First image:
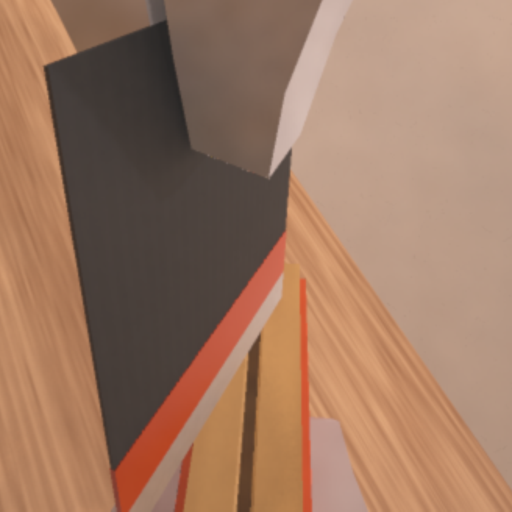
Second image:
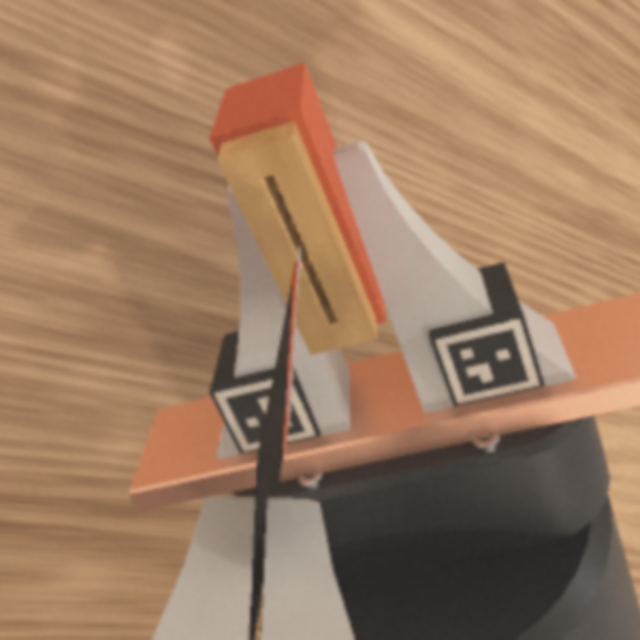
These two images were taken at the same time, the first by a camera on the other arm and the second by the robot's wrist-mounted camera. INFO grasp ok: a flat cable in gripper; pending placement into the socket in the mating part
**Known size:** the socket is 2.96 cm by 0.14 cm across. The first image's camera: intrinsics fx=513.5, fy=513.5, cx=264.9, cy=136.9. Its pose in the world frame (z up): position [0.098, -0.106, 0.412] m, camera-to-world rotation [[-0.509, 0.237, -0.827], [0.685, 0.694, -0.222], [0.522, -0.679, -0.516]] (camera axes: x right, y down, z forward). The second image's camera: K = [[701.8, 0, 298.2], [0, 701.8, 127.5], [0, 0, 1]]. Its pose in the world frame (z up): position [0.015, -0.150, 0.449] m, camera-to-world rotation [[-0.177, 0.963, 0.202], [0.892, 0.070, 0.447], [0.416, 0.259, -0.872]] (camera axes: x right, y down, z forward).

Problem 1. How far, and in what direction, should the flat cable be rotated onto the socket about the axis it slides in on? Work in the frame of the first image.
23 degrees counterclockwise
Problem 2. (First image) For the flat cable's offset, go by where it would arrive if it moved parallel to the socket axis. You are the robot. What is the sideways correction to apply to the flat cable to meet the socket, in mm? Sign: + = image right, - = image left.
+3.3 mm
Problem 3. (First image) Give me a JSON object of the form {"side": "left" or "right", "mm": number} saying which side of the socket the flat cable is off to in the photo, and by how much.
{"side": "left", "mm": 3.3}
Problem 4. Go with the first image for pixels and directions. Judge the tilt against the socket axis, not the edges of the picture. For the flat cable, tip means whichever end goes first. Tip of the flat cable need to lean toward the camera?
No
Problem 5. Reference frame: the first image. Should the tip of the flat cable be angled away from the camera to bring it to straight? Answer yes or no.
yes
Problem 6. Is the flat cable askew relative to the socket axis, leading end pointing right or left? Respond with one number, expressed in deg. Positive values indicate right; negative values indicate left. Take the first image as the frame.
0
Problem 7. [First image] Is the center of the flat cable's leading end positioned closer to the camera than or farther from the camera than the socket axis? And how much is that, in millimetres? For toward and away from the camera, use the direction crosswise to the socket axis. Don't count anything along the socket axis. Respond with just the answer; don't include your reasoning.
Closer, 5.5 mm
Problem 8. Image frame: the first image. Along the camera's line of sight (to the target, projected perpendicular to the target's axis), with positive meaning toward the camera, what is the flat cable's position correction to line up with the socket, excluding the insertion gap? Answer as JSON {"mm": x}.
{"mm": -5.5}
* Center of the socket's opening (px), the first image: (251, 393)
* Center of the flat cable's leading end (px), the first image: (220, 393)
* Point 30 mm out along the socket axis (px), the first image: (263, 204)
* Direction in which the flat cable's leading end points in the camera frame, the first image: [-0.04, 0.88, 0.46]
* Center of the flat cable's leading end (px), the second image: (294, 332)
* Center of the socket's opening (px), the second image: (302, 255)
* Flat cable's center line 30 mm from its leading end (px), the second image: (264, 504)
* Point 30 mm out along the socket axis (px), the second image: (293, 411)
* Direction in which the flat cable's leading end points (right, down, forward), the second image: [0.10, -0.34, 0.94]
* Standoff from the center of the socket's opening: 10.2 mm
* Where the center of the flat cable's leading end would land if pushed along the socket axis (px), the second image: (297, 287)
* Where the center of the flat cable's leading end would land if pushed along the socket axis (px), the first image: (220, 442)
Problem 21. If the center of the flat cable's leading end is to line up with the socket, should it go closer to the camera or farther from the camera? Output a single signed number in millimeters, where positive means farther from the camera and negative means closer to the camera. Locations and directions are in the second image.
-6.4
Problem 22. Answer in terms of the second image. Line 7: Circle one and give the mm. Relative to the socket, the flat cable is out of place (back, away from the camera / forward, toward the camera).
Back, away from the camera, 6.4 mm
